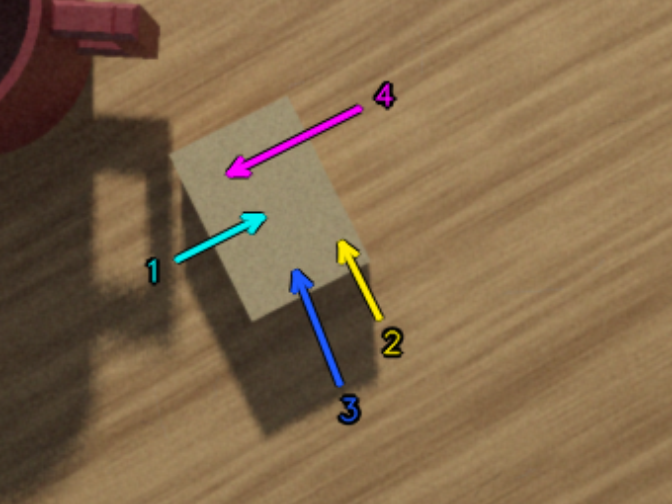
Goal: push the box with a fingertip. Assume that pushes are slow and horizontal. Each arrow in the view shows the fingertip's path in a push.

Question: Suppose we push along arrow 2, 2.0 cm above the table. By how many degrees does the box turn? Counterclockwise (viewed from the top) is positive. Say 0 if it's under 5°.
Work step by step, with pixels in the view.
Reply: The push goes from [379, 318] to [341, 243].
In the view, it goes mostly up.
The center of mass is at [271, 208].
The push's line passes right of the center of mass.
Pushing up, right of the center of mass, turns it counterclockwise.
Answer: 9
